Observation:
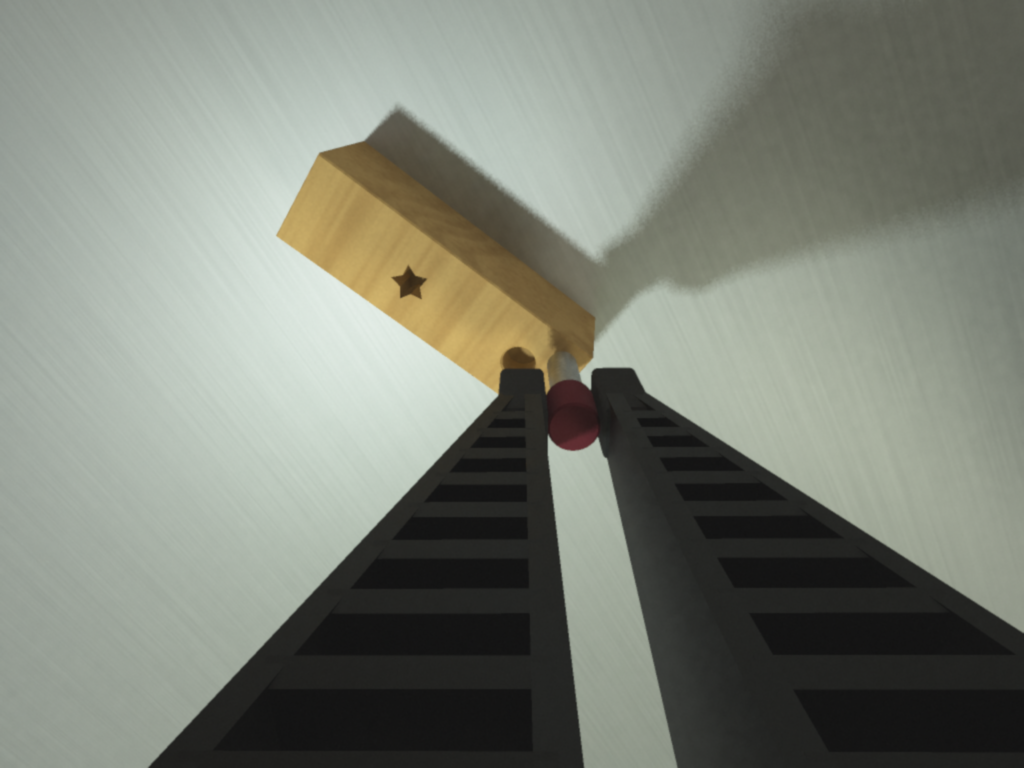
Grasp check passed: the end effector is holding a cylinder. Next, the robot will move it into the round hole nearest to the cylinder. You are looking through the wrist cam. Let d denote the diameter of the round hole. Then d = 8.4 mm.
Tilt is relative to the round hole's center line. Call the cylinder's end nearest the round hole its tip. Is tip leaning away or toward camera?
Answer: away
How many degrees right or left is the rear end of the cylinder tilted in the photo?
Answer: 6° right.
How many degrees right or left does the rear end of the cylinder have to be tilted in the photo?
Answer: 6° left.
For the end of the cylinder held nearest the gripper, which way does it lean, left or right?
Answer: right
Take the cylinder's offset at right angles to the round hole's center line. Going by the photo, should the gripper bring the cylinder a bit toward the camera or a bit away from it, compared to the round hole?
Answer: A bit away from the camera, 3 mm.
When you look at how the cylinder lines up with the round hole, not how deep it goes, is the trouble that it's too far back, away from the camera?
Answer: No
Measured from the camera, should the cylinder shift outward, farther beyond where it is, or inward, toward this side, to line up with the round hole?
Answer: Outward
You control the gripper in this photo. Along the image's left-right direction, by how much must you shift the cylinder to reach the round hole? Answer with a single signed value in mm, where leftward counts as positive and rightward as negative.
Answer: +10 mm
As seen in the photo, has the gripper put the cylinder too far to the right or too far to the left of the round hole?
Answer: It has put it too far to the right.
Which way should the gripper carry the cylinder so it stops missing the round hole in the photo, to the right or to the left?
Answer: It should carry it to the left.
